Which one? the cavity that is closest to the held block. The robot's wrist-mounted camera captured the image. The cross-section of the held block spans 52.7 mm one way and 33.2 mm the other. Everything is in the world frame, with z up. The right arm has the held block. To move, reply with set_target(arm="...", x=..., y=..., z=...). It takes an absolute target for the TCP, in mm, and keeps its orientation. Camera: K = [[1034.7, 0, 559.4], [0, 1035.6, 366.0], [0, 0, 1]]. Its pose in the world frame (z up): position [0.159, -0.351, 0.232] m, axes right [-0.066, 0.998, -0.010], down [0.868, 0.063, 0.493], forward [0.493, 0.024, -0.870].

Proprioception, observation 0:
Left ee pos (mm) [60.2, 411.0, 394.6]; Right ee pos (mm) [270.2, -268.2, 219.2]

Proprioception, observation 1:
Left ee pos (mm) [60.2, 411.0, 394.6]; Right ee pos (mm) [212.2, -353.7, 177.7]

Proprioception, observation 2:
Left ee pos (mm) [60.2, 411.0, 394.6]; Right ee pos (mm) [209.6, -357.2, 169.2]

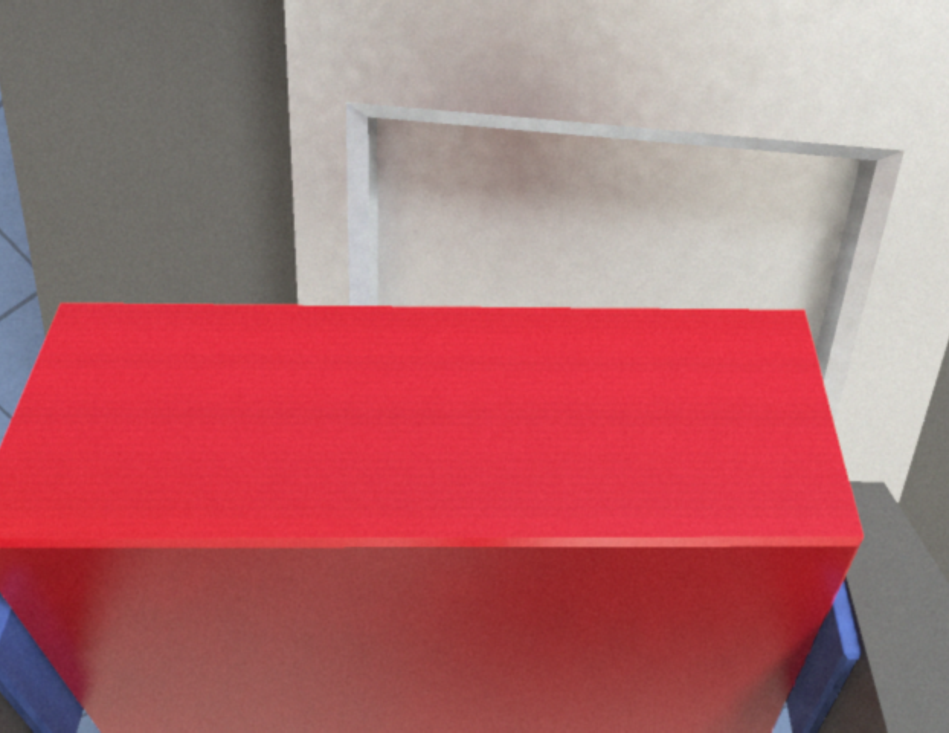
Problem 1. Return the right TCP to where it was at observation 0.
set_target(arm="right", x=270.2, y=-268.2, z=219.2)
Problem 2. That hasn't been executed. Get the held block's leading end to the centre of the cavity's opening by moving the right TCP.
set_target(arm="right", x=213.6, y=-342.4, z=130.7)
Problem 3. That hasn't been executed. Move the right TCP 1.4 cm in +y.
set_target(arm="right", x=209.6, y=-343.2, z=169.2)
